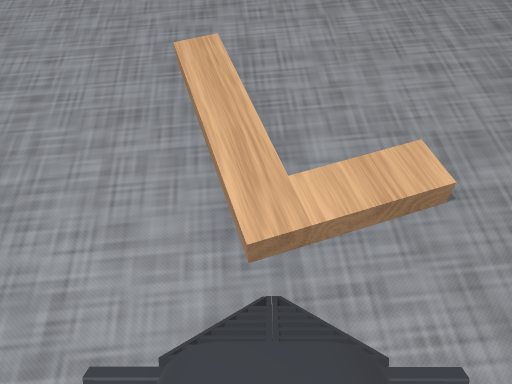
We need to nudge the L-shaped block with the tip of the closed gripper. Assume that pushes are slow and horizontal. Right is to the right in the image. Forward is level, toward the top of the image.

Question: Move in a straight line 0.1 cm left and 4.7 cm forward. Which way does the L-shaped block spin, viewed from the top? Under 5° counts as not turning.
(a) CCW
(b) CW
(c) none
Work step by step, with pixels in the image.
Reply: The push goes from (272, 310) to (268, 212).
In the image, it goes mostly up.
The center of mass is at (268, 144).
The push's line passes through the center of mass.
Pushing up, through the center of mass, slides it with almost no turn.
Answer: c
